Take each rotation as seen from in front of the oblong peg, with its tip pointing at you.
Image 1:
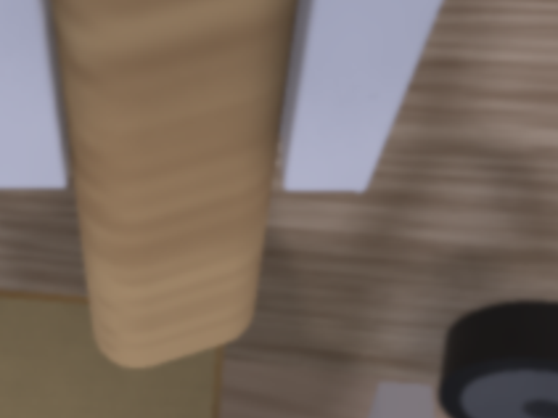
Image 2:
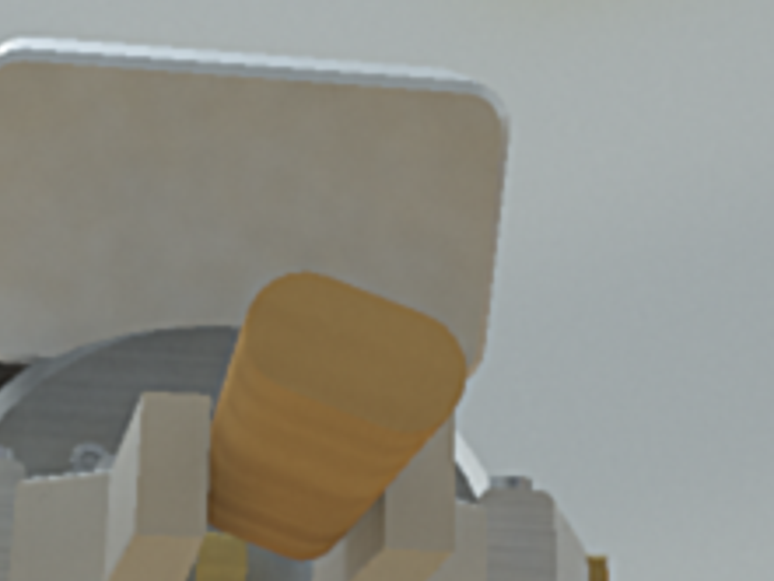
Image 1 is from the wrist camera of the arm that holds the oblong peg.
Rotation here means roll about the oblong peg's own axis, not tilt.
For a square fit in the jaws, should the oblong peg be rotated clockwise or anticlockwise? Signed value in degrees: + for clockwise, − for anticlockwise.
-19

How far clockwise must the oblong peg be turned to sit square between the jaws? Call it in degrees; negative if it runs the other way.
-19
